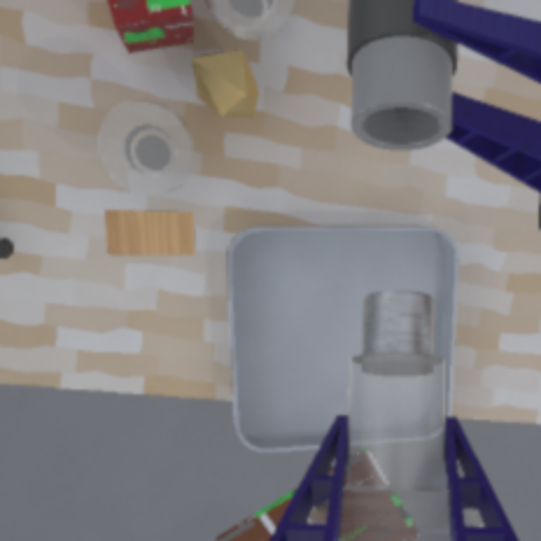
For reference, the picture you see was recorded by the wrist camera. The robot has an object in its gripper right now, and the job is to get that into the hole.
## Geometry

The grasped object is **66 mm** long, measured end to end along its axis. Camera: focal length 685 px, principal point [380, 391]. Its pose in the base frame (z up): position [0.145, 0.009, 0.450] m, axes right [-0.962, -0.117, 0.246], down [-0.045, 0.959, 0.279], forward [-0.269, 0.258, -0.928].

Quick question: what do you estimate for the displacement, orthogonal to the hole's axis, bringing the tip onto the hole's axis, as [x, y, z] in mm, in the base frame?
[0.0, 0.0, 0.0]
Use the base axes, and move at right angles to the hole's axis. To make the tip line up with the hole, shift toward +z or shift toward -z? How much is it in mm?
0.0 mm
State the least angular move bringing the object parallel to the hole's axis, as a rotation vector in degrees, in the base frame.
[0, 0, 0]
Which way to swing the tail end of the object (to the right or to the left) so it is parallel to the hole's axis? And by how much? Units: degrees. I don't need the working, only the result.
0°
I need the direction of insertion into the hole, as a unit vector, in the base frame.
[0.00, -0.93, -0.37]
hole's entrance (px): [401, 128]
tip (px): [398, 298]
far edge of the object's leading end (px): [398, 306]
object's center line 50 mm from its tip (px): [395, 490]
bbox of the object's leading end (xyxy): [365, 289, 432, 306]
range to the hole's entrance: 19.9 cm
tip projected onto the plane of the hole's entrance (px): [401, 128]
